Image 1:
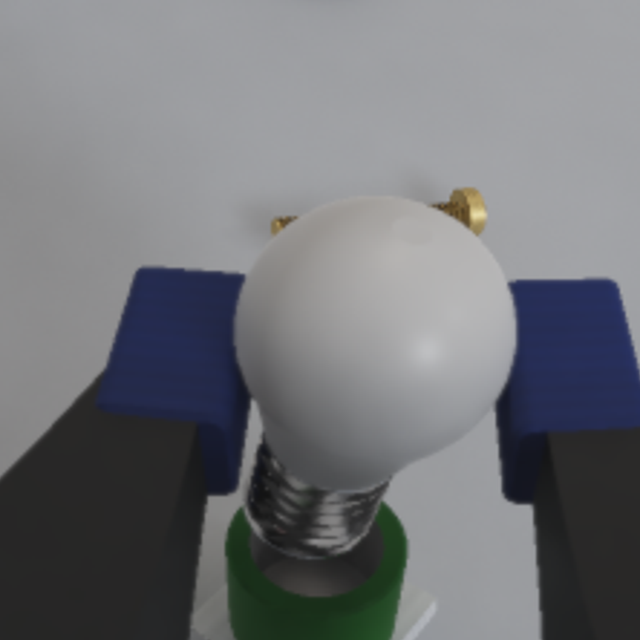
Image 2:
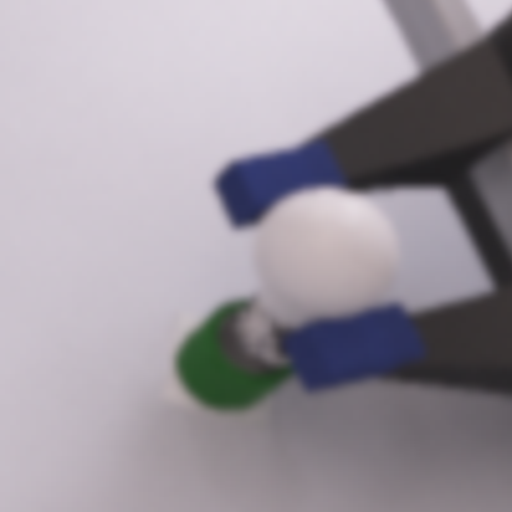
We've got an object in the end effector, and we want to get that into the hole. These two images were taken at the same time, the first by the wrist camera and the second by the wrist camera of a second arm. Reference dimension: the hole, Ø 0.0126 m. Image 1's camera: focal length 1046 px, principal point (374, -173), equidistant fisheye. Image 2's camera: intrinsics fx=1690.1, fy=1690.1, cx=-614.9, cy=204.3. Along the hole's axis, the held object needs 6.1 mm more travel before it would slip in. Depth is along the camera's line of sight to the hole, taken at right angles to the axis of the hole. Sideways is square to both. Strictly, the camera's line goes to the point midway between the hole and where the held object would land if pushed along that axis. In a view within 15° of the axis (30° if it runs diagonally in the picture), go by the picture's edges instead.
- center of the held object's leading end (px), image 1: (305, 509)
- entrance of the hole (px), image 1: (317, 543)
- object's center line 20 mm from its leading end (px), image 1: (358, 374)
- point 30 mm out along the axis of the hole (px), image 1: (330, 334)
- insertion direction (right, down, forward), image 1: [-0.07, 0.95, 0.30]
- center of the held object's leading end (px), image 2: (272, 334)
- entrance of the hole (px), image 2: (253, 341)
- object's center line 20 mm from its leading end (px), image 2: (312, 272)
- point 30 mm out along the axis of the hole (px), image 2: (329, 274)
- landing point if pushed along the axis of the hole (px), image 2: (258, 347)
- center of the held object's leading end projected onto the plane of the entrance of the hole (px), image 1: (303, 543)
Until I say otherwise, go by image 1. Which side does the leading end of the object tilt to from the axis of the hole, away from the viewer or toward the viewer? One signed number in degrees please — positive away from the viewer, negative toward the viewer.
0
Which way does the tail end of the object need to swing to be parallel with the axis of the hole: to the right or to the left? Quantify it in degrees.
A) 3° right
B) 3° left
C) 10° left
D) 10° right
C
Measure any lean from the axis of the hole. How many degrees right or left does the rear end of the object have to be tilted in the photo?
10° left.
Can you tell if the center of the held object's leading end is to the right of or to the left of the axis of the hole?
left
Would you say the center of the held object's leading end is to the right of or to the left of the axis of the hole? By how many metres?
0.0012 m left
